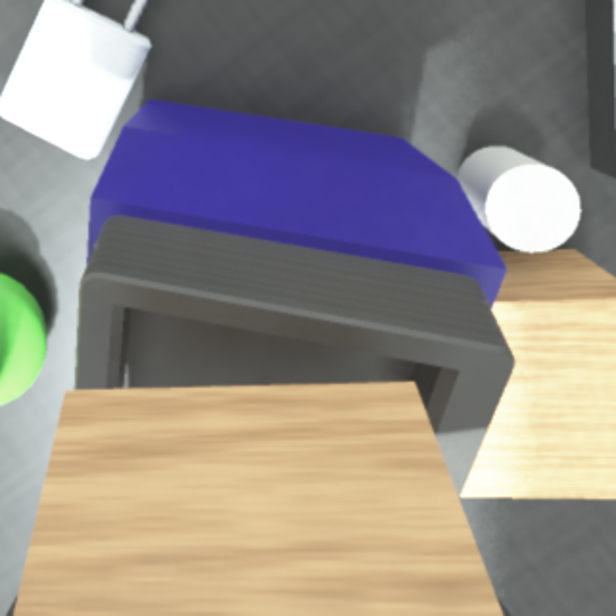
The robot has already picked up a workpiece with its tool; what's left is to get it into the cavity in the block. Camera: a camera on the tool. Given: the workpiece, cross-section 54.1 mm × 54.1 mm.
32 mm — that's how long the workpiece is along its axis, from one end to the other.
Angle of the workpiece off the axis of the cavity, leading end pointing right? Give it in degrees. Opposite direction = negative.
-6

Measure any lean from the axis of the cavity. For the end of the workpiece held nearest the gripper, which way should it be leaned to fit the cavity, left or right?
left

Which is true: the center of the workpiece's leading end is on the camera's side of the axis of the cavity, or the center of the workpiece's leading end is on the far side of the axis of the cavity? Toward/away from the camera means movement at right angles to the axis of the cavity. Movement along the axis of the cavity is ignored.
camera's side

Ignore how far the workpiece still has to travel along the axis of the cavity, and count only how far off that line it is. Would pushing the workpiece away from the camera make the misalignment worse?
No

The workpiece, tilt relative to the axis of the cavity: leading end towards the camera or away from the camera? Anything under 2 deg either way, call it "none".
none

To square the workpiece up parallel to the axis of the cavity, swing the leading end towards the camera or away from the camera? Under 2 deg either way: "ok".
ok

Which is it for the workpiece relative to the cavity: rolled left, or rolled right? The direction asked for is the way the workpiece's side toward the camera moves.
left

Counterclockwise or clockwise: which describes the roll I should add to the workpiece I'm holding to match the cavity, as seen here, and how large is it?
Clockwise, 10°.
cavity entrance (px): (255, 453)
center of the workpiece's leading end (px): (243, 497)
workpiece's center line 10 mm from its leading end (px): (248, 567)
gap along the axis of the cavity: 12.8 mm
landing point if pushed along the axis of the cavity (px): (245, 426)
